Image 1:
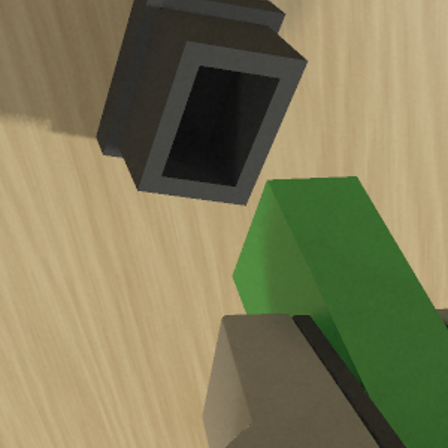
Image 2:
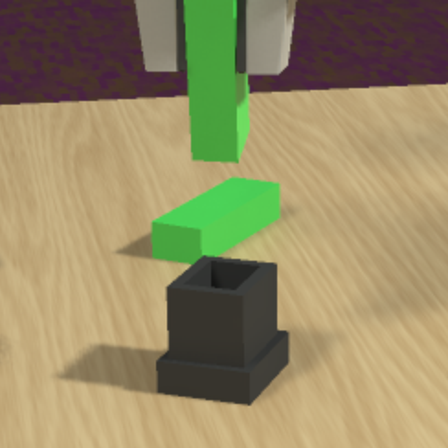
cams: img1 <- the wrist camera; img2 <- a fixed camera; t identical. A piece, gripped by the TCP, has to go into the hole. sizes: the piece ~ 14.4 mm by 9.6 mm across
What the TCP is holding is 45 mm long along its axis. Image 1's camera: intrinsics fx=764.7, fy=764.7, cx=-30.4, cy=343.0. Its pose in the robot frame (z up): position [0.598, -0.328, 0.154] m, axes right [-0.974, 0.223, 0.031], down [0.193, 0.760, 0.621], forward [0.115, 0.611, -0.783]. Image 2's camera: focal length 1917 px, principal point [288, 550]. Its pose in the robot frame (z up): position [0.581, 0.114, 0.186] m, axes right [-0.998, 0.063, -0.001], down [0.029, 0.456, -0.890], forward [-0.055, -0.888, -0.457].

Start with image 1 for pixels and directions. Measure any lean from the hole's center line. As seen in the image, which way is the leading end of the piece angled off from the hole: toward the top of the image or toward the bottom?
top
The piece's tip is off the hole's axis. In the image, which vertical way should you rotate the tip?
Down
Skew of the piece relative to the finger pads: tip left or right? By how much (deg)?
1 deg left
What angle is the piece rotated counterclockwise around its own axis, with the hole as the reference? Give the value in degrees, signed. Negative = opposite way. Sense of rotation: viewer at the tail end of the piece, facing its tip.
10
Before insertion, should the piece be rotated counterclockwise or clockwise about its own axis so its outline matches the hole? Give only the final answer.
Clockwise
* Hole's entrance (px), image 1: [218, 129]
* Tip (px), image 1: [290, 229]
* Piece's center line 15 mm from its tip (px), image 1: [338, 330]
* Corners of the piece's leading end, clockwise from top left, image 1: [266, 179], [356, 176], [311, 272], [232, 276]
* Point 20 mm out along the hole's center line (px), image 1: [265, 195]
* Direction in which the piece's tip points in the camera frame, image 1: [-0.05, -0.77, 0.64]
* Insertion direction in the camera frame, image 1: [-0.03, -0.62, 0.78]
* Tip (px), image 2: [221, 145]
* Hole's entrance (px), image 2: [222, 275]
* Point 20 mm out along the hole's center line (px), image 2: [221, 183]
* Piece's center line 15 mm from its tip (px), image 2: [218, 77]
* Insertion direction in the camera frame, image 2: [0.00, 0.89, 0.46]
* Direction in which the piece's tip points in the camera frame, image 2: [0.01, 0.77, 0.63]
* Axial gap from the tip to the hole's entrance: 28.0 mm
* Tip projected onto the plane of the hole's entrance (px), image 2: [223, 275]
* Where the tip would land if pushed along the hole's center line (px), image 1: [219, 129]
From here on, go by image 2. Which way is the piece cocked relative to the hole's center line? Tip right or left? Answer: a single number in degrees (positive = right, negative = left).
1
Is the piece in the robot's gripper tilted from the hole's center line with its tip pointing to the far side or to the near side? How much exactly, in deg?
12 deg to the far side
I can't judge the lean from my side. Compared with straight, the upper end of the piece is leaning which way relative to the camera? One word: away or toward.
toward
